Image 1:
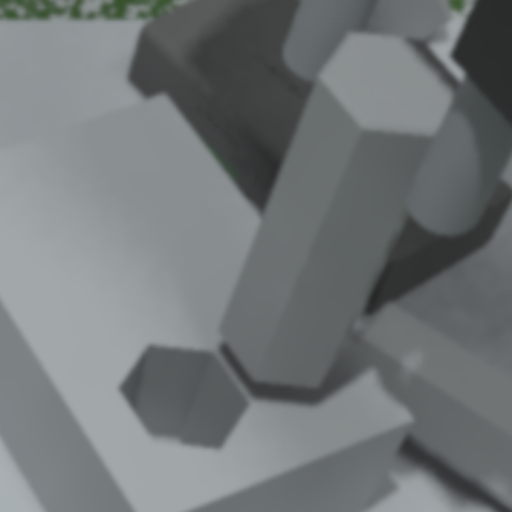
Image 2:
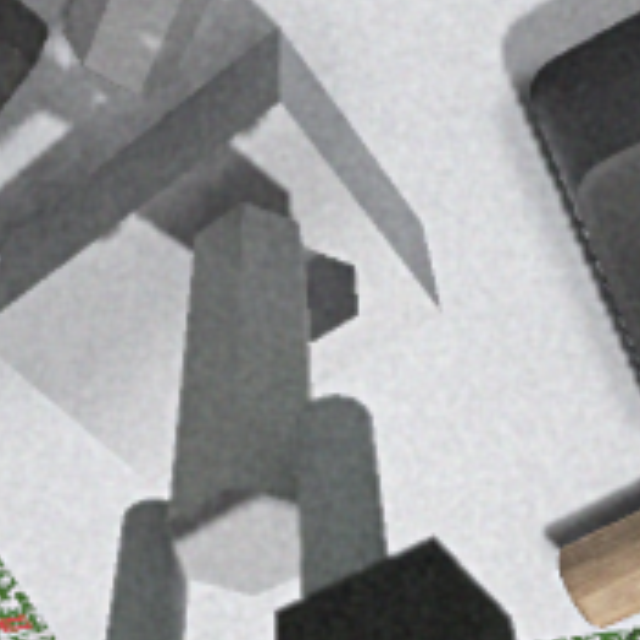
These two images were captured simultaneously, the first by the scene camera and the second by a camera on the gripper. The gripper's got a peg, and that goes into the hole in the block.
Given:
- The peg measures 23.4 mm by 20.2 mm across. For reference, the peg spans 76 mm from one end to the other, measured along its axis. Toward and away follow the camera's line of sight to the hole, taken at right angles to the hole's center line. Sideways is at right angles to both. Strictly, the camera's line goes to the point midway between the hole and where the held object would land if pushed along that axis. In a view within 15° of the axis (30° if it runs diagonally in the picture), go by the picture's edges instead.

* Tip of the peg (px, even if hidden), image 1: (280, 339)
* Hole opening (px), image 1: (183, 395)
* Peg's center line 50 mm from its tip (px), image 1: (351, 178)
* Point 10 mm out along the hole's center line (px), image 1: (194, 367)
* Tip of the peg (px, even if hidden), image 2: (251, 253)
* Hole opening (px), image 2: (307, 296)
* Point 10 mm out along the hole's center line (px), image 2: (308, 324)
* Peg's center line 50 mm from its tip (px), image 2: (248, 424)
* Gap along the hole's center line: 8.1 mm
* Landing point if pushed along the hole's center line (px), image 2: (252, 231)
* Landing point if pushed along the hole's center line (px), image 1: (270, 363)
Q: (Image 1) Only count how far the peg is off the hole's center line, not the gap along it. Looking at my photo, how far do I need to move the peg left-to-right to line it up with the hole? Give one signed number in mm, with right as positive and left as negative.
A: -12.0 mm
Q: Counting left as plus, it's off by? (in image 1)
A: -12.0 mm
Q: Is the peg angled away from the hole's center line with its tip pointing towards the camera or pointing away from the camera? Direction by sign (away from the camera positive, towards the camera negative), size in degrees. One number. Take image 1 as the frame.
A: 0.0
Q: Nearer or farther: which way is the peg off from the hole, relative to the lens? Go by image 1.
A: Farther
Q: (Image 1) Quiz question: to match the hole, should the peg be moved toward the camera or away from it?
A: Toward it
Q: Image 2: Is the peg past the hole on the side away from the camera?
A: No
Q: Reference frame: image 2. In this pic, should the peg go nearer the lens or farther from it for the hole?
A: Farther
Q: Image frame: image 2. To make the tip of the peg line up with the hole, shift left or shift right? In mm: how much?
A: Right, 11.1 mm
